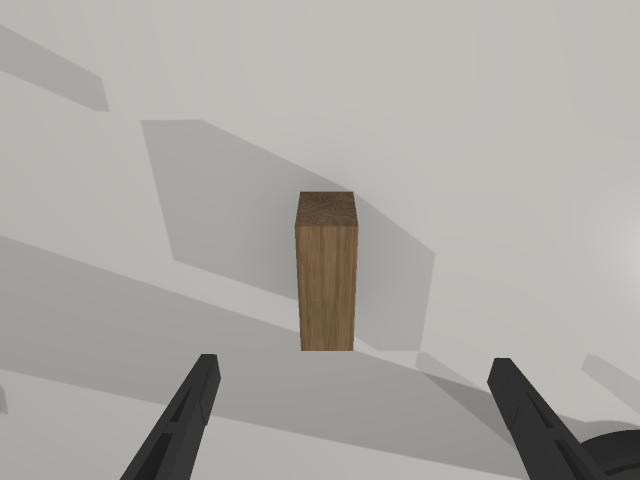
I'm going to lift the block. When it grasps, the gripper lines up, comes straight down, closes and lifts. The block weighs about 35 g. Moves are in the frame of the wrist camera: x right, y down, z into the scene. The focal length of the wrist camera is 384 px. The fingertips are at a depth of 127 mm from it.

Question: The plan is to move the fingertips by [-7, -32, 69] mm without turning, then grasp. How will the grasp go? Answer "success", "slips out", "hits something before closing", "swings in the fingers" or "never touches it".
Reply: success

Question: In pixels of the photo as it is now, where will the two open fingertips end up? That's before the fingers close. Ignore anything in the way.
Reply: [240, 259] and [416, 261]
